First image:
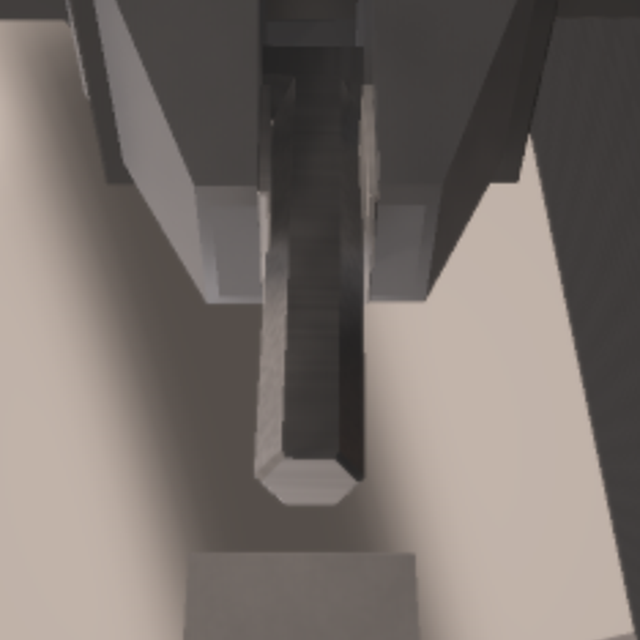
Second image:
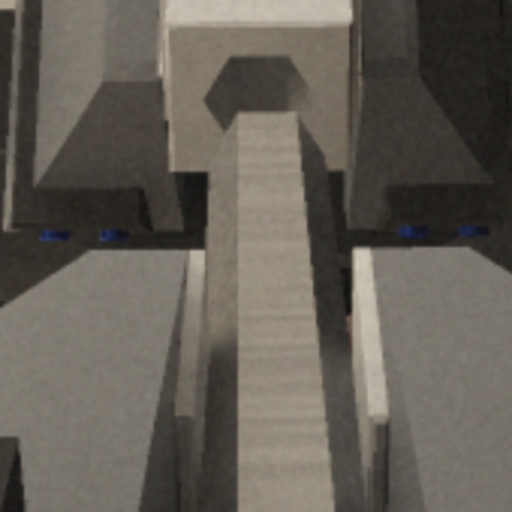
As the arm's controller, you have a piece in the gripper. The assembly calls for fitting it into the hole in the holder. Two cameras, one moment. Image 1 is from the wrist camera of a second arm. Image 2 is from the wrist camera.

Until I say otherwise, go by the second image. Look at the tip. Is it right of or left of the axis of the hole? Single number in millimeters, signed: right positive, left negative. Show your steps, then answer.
Tip at (267, 154), hole at (259, 100)
Gap along the axis ≈ 11.0 mm
Pushed straight in, it lands at (267, 92)
Its miss has a component of 7.6 px right
Scale that way ≈ 10.59 px/mm
Offset = 7.6 / 10.59 = 0.7 mm
Answer: 0.7
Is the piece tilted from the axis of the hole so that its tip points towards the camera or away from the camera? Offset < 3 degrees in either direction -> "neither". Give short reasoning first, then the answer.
If it were straight, the piece would be seen about 32° from end-on
It's seen about 28° from end-on
Its back end leans 32 - 28 = 4° towards the camera, so its tip points away from the camera
Answer: away
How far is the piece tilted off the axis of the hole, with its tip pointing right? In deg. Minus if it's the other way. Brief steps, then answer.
Tip at (267, 154)
30 mm back along its center line: (277, 380)
If it were straight, that would be at (268, 402)
The difference has a component of 9.8 px right
At about 15.48 px/mm, that's 9.8 / 15.48 = 0.6 mm
Its back end leans asin(0.6 / 30) = 1° that way, so its tip points left
Answer: -1
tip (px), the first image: (309, 482)
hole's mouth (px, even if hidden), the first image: (301, 592)
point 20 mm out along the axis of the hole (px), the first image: (301, 393)
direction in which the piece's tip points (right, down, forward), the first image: [-0.02, 0.82, -0.57]
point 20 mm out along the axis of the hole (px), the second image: (258, 223)
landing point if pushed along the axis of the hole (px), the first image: (310, 596)
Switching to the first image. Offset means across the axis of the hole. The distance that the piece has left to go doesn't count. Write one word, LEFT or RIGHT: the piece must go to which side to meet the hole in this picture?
LEFT
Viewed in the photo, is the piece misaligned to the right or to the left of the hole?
Right
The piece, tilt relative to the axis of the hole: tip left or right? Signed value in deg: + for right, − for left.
-1
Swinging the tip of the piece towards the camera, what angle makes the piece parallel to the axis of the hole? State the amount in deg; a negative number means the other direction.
-3
